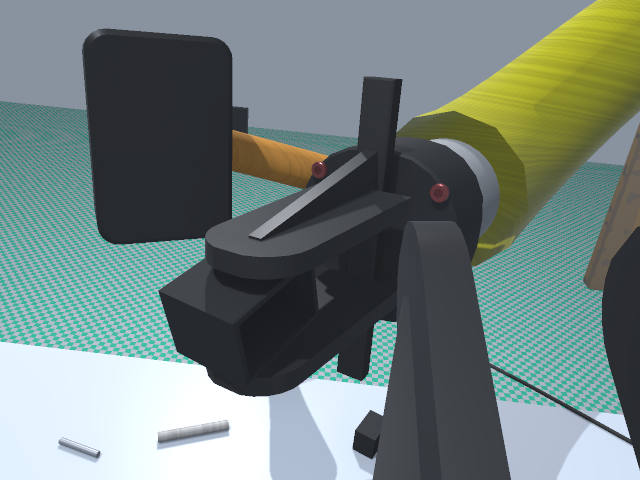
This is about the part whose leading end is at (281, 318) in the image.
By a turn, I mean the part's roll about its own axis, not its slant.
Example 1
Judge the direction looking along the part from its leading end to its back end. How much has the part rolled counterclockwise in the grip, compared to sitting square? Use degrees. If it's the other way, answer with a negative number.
15

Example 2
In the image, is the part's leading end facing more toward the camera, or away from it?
toward
